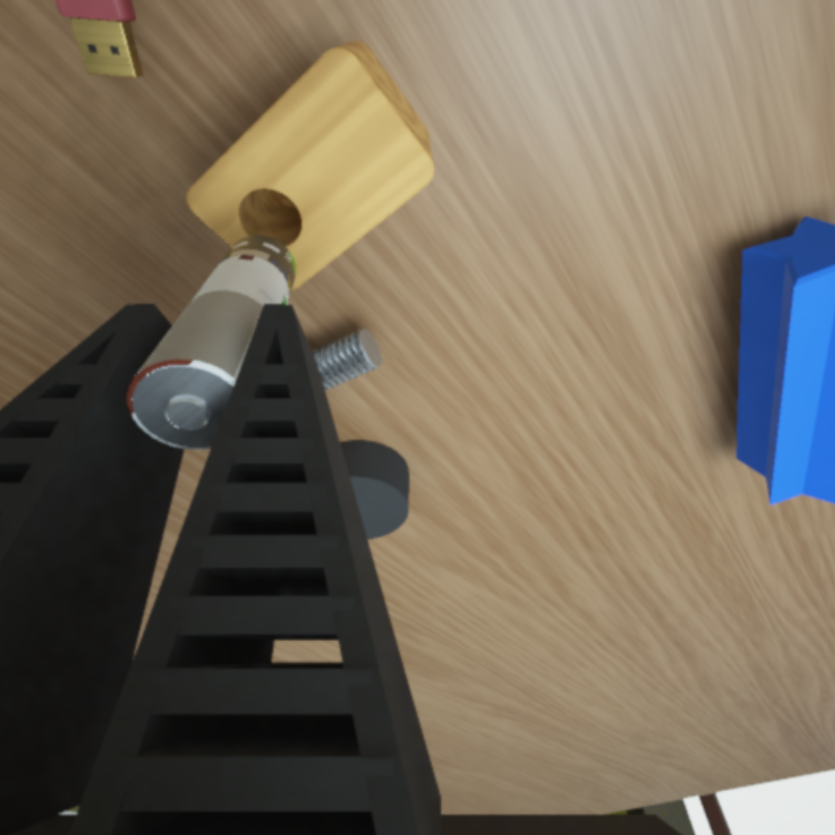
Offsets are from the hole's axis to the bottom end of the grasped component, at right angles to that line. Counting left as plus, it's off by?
-1.1 mm
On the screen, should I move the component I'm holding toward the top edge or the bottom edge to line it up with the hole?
top
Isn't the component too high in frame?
No
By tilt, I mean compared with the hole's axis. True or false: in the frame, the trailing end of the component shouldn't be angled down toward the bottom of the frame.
False
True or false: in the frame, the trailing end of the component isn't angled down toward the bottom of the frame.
True
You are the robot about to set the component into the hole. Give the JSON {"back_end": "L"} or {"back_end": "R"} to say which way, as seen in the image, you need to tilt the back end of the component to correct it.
{"back_end": "L"}
